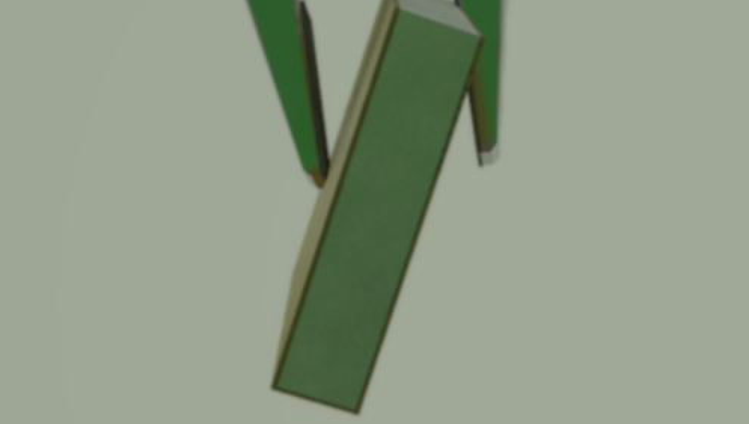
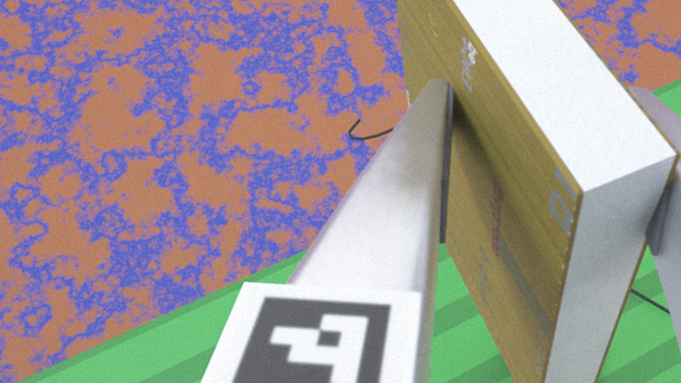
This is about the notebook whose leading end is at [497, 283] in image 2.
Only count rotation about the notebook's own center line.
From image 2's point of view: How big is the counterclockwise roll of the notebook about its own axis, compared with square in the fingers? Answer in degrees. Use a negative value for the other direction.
27
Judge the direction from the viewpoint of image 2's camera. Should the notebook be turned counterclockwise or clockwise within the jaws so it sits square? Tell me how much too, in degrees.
clockwise, 27°
